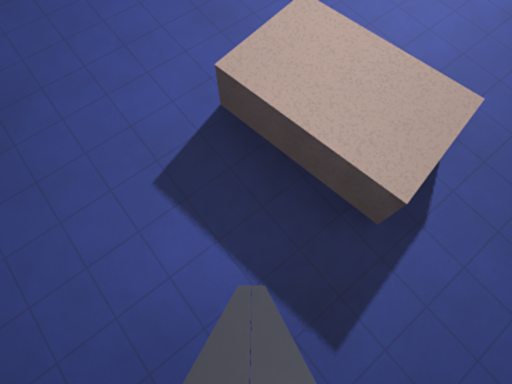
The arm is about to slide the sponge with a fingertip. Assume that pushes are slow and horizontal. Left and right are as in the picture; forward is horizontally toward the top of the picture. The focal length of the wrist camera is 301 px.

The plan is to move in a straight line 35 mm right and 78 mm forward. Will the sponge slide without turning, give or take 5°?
Yes

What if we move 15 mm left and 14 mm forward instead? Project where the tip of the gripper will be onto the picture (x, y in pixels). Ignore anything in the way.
(214, 256)
